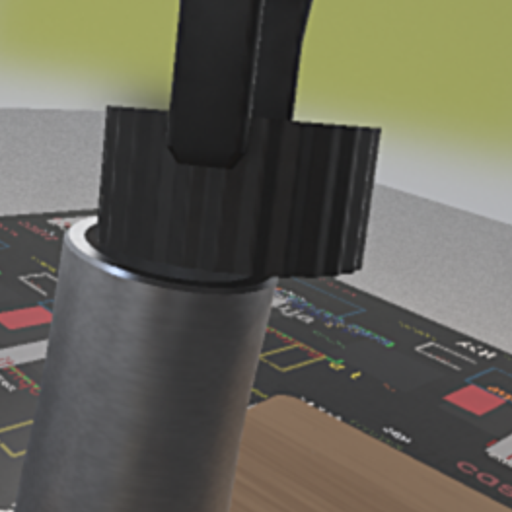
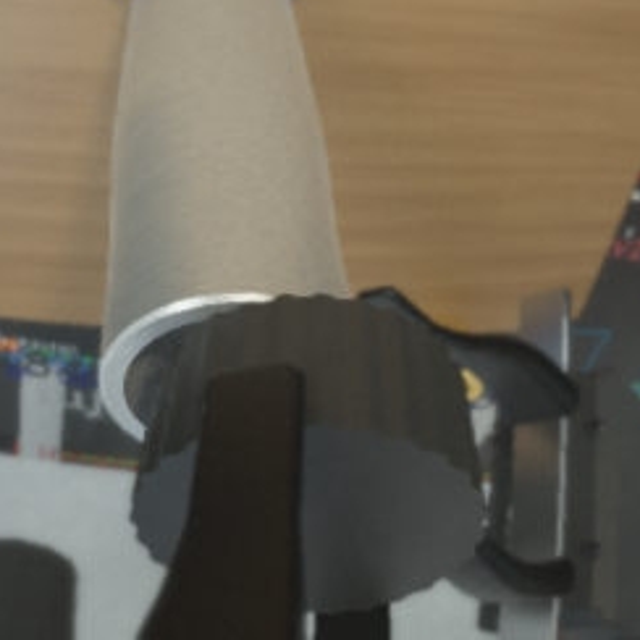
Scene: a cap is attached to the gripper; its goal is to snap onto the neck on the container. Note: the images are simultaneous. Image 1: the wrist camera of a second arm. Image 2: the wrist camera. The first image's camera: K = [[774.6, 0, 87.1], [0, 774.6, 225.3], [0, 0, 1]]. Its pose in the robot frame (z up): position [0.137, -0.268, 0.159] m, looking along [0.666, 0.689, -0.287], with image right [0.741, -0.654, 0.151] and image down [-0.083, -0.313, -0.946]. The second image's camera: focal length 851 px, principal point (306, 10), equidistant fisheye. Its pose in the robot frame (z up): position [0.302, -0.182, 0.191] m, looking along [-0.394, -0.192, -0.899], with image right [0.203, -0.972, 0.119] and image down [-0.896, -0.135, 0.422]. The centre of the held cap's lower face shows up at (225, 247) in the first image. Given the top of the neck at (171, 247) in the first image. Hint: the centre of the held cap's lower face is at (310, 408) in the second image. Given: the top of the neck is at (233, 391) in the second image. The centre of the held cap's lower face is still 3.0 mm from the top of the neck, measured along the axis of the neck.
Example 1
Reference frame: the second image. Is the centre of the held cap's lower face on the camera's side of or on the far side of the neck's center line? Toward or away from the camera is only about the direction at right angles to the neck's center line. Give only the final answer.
far side

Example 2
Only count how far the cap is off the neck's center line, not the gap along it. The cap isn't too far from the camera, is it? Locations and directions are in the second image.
Yes, it is.

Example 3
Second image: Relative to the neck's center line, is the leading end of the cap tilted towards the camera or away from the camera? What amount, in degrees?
away, 4°

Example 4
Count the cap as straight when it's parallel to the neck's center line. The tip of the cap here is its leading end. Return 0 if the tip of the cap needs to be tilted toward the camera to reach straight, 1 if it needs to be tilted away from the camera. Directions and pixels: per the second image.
0

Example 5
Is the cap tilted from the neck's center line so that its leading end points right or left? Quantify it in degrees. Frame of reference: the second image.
right, 8°
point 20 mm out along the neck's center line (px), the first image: (197, 114)
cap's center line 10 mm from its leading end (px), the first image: (233, 176)
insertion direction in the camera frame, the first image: [-0.15, 0.95, 0.29]
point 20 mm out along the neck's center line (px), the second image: (245, 533)
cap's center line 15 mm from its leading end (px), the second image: (308, 509)
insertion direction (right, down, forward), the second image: [-0.12, -0.42, 0.90]
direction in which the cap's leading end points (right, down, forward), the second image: [0.02, -0.36, 0.93]
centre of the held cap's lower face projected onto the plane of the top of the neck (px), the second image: (307, 389)
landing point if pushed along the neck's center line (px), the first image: (221, 267)

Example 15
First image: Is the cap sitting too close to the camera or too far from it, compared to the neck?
Too close

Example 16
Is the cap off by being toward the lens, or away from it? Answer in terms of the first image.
Toward the lens, 4.5 mm.
